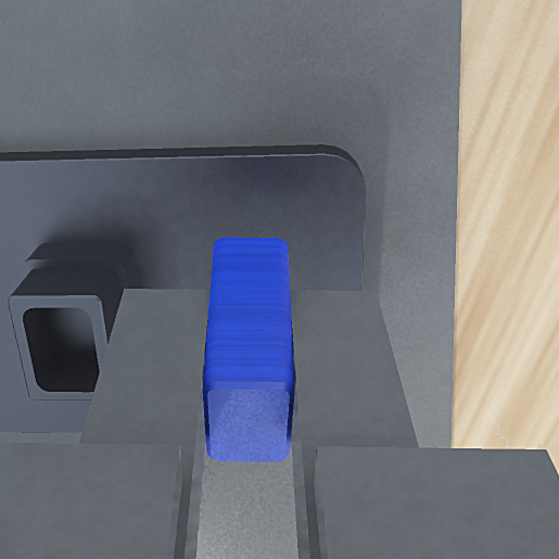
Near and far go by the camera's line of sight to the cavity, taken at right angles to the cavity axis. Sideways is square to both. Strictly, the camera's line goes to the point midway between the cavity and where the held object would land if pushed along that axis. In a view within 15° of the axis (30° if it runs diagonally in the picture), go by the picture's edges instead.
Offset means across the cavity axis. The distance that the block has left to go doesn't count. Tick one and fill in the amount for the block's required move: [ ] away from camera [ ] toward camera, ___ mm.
Away from camera, 33.0 mm
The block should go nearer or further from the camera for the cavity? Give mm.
Further, 33.0 mm.
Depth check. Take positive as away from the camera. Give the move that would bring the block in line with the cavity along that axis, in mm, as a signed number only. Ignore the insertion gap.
+33.0
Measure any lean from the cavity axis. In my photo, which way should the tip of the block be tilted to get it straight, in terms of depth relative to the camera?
Away from the camera
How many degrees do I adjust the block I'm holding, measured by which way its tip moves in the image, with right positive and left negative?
8°
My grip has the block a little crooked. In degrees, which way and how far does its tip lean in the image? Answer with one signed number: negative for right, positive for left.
8°
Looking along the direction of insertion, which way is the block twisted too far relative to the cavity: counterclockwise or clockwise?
clockwise
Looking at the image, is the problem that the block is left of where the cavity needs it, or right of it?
It's right of it.
